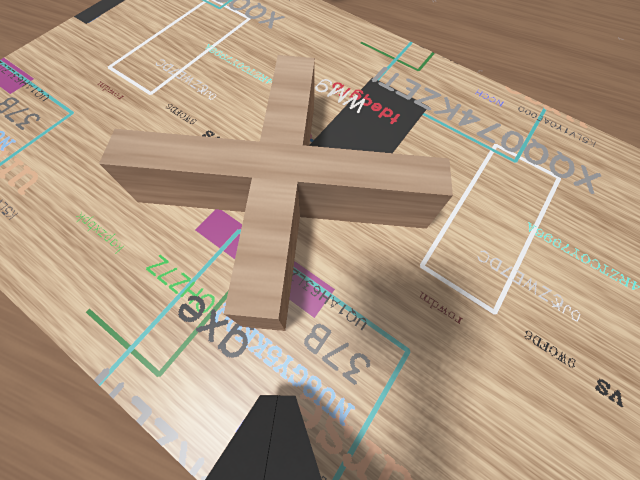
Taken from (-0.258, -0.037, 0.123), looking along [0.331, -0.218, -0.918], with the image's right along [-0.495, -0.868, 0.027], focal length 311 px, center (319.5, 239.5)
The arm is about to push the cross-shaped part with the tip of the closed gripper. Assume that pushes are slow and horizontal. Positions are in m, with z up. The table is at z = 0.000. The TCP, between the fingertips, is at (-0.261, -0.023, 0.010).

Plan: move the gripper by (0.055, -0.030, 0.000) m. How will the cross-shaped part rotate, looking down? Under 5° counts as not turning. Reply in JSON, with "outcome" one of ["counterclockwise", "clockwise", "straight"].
{"outcome": "straight"}

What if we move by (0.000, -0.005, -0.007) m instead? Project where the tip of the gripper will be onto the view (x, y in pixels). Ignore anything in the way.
(292, 395)

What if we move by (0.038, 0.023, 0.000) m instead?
(169, 334)
